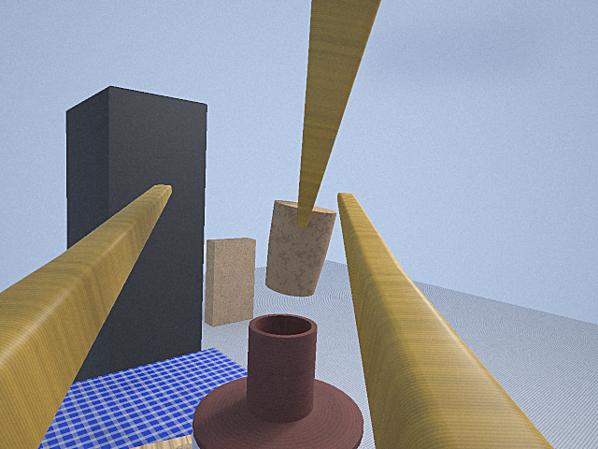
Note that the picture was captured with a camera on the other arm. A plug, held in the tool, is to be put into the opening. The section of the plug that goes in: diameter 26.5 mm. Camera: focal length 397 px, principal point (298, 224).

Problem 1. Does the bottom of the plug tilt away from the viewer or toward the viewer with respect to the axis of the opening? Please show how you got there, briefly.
If it were straight, the plug would be seen about 76° from end-on
It's seen about 73° from end-on
Its tail end leans 76 - 73 = 3° toward the viewer, so its bottom points away from the viewer
Answer: away
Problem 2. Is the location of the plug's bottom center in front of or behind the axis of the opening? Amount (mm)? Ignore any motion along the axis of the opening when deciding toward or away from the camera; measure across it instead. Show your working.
Bottom at (289, 287), opening at (283, 324)
Gap along the axis ≈ 18.6 mm
Pushed straight in, it lands at (287, 327)
Its miss has a component of 2.8 px toward the viewer
Scale that way ≈ 0.75 px/mm
Offset = 2.8 / 0.75 = 3.7 mm
Answer: 3.7 mm in front
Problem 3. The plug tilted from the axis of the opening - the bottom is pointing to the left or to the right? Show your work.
Bottom at (289, 287)
20 mm back along its center line: (298, 245)
If it were straight, that would be at (291, 244)
The difference has a component of 6.4 px to the right
At about 2.23 px/mm, that's 6.4 / 2.23 = 2.9 mm
Its tail end leans asin(2.9 / 20) = 8° that way, so its bottom points to the left
Answer: left
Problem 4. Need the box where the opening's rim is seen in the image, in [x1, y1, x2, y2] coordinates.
[254, 315, 311, 335]
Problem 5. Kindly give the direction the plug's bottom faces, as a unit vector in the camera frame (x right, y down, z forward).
[-0.19, 0.97, 0.13]
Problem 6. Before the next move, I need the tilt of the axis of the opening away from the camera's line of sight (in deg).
71
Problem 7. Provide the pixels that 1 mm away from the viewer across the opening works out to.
0.7
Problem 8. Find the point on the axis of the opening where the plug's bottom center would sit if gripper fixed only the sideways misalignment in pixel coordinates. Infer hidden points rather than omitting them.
(284, 285)
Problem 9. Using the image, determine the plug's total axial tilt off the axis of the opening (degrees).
9
